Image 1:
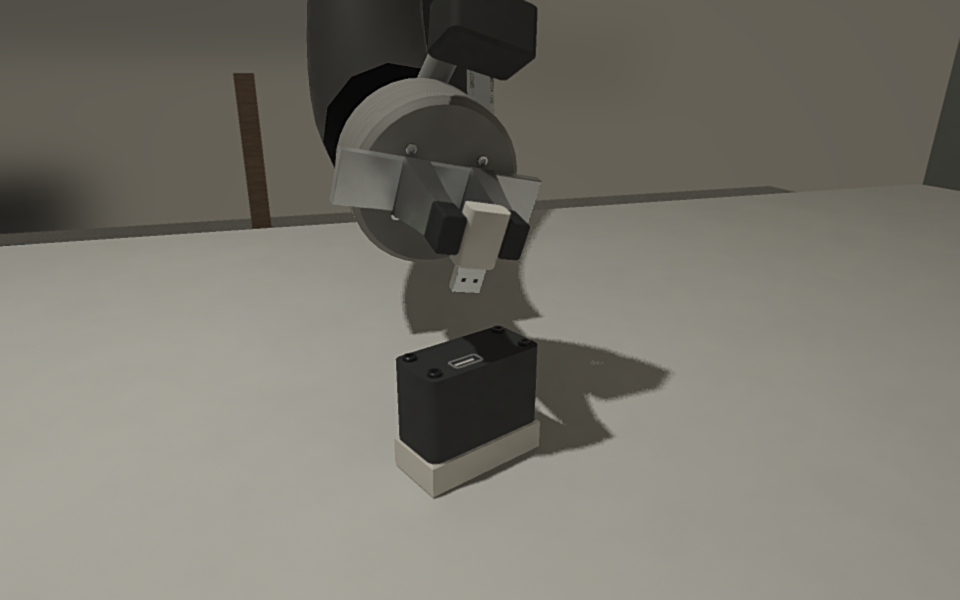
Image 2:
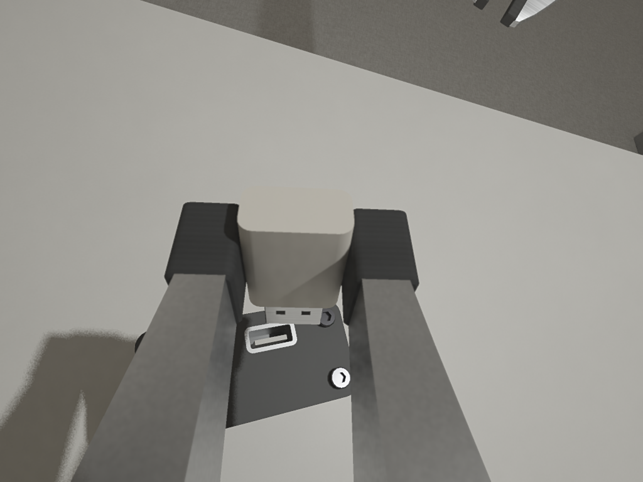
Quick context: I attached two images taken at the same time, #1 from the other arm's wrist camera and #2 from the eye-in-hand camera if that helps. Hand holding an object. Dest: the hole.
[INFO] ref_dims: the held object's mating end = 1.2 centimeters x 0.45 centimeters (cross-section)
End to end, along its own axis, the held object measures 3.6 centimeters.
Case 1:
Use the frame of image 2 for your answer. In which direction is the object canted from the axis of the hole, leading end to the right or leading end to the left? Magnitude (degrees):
Right, 10.8°
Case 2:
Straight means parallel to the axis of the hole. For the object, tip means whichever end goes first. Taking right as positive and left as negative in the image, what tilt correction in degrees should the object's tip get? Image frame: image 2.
-10.8°
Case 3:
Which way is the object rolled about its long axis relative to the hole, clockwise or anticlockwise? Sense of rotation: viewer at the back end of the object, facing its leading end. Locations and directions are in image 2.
Clockwise
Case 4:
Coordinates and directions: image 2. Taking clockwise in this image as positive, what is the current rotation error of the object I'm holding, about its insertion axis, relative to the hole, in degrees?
+15.1°
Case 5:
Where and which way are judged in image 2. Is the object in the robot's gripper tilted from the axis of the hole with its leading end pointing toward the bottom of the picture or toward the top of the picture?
Down
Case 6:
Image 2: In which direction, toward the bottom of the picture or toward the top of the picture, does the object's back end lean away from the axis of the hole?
Up
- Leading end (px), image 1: (463, 290)
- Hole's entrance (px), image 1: (465, 361)
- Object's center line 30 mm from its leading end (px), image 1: (483, 222)
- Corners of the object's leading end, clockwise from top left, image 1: (448, 286), (475, 288), (479, 293), (452, 292)
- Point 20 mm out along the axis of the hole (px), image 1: (465, 316)
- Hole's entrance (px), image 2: (271, 336)
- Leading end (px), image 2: (293, 315)
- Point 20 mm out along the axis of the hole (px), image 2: (283, 321)
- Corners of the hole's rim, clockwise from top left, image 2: (248, 331), (289, 323), (293, 340), (251, 349)
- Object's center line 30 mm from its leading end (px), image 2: (296, 233)
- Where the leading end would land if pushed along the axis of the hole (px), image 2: (271, 339)
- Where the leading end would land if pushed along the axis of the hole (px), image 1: (464, 360)
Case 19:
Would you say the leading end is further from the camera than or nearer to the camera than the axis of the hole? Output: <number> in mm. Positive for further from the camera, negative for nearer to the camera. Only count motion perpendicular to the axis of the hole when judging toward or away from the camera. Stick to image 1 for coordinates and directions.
0.8
